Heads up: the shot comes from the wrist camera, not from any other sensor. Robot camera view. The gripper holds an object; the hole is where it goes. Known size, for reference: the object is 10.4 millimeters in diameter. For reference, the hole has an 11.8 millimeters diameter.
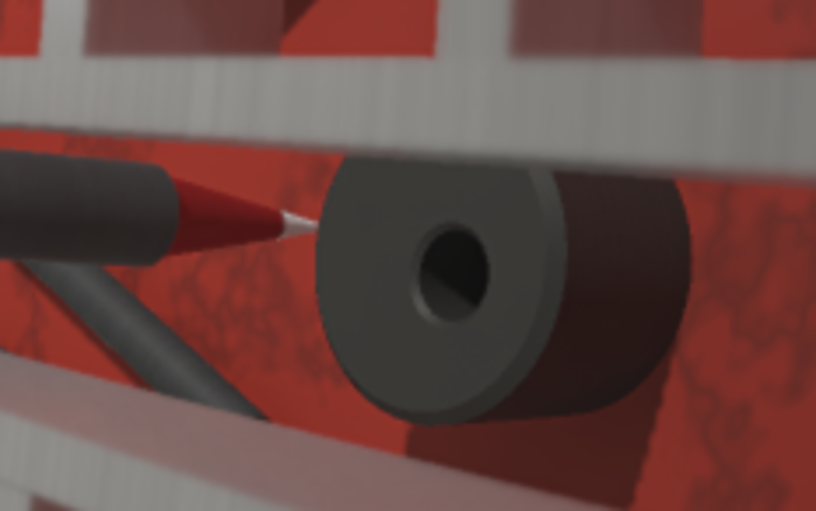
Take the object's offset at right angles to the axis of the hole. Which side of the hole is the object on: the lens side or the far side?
the lens side
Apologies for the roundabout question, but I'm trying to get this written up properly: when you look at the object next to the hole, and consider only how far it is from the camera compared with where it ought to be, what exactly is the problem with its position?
It's too close to the camera
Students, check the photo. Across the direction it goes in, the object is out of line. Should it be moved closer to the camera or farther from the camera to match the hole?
Farther
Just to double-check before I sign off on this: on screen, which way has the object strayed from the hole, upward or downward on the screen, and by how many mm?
Upward, 5 mm
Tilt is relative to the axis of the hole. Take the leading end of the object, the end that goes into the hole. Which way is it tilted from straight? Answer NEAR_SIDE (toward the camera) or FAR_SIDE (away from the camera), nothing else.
NEAR_SIDE
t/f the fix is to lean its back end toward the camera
true
